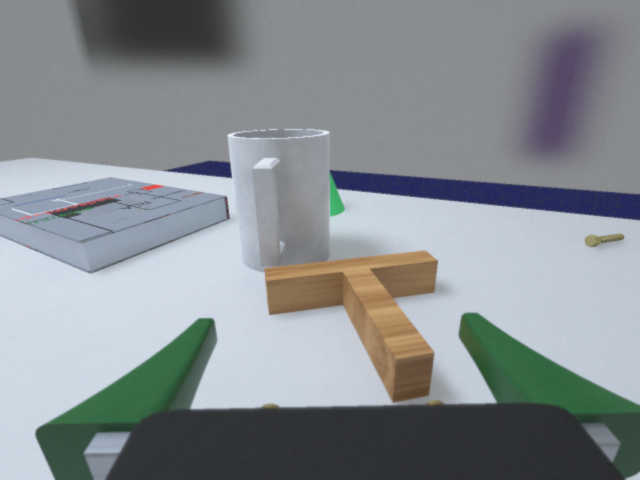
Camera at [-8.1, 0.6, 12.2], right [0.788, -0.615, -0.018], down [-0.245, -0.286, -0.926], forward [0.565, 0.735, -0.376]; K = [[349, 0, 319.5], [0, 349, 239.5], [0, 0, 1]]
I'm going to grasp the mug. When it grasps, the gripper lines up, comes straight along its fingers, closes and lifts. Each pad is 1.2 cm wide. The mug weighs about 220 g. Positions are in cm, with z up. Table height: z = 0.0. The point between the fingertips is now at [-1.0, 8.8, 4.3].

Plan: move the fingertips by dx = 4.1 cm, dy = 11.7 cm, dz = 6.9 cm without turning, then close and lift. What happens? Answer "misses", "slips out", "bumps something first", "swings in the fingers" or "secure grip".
misses

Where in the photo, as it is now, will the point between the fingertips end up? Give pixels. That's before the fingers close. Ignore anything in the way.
[264, 117]

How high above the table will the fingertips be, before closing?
11.2 cm
